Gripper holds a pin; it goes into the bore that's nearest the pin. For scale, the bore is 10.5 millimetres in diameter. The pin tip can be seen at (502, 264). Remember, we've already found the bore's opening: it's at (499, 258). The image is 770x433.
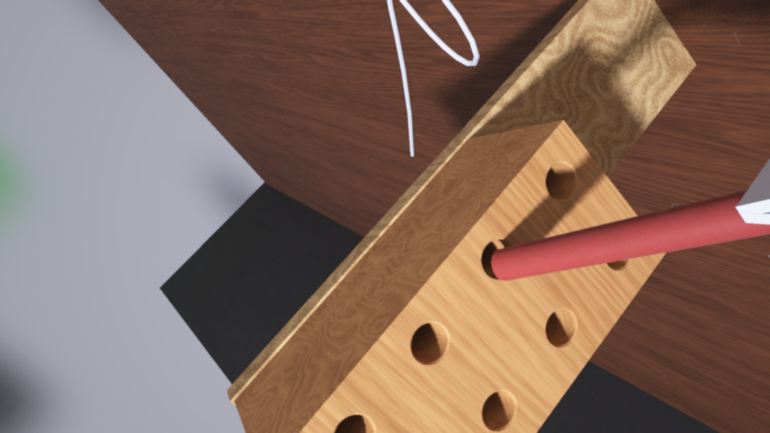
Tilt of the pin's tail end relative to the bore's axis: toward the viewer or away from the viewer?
Away
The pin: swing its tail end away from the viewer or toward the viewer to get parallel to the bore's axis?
Toward
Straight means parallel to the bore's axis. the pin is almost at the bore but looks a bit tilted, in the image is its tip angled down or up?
its tip is angled down.
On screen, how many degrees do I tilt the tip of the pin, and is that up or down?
17°, up
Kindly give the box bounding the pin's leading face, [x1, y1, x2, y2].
[491, 248, 513, 280]
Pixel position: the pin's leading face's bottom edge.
(503, 280)
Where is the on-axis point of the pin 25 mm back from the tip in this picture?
(583, 248)
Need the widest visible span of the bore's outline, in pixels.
39
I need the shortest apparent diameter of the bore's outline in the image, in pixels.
33
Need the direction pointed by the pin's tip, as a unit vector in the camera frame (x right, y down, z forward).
[-0.60, 0.22, 0.77]
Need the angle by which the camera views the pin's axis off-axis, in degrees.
49
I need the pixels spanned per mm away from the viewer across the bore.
3.1
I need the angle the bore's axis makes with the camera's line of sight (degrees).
34
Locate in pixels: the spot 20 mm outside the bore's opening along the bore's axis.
(546, 266)
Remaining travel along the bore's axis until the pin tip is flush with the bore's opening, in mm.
2 mm
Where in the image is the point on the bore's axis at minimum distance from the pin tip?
(502, 259)
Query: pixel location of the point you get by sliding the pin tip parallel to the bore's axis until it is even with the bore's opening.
(499, 264)
